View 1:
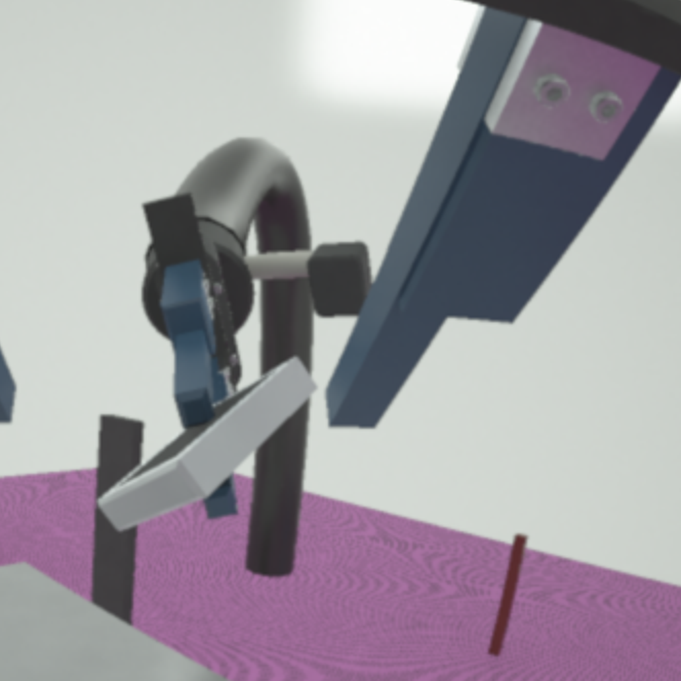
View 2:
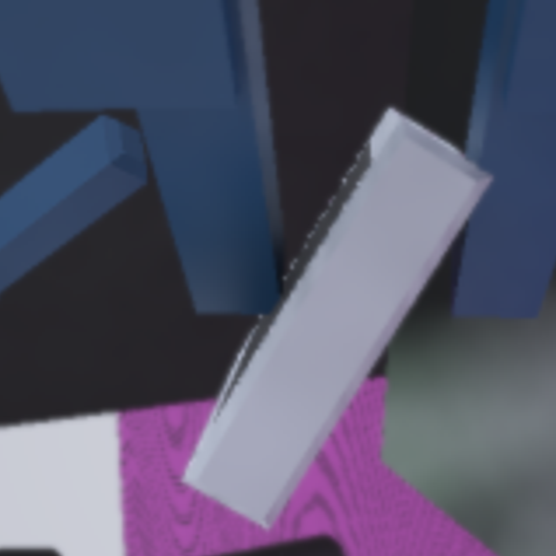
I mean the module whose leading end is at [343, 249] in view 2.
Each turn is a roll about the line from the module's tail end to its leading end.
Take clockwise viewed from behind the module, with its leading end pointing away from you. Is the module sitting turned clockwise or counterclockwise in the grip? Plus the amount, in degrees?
clockwise, 31 degrees

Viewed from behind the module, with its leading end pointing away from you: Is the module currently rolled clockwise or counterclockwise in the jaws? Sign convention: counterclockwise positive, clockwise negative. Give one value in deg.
-31

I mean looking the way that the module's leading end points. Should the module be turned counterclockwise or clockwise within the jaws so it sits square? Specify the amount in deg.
counterclockwise, 31 degrees

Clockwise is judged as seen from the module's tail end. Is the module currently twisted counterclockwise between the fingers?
no
